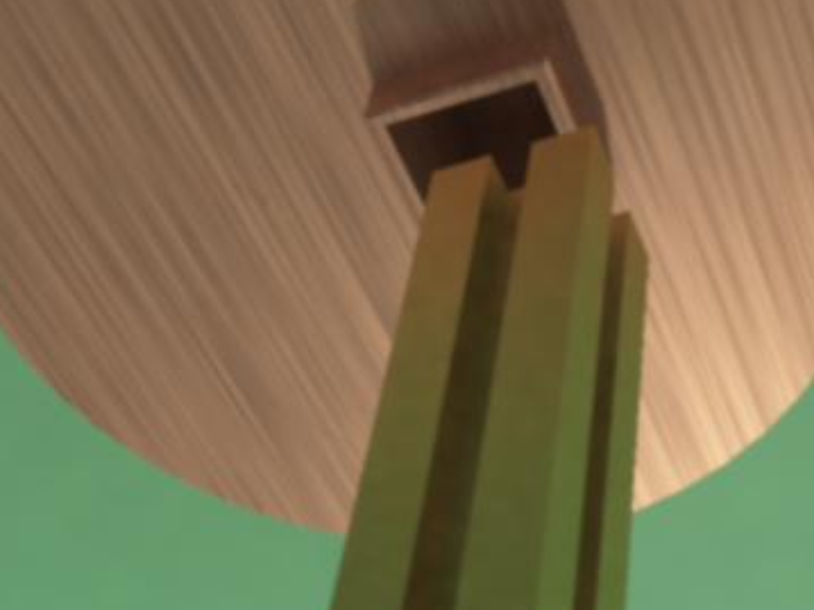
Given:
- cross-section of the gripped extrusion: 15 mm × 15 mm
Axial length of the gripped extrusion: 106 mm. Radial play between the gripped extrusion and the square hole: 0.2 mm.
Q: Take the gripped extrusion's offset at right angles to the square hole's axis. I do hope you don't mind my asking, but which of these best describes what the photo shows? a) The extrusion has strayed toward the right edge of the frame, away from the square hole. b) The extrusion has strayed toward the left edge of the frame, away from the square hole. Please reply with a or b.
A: a

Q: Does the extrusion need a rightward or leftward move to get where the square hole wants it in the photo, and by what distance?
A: Leftward, 5.6 mm

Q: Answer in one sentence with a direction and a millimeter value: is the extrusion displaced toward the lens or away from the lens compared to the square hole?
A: It is displaced 2.8 mm toward the lens.

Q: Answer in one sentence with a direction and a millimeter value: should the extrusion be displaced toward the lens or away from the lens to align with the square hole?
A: It should be displaced 2.8 mm away from the lens.

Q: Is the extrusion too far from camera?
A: No
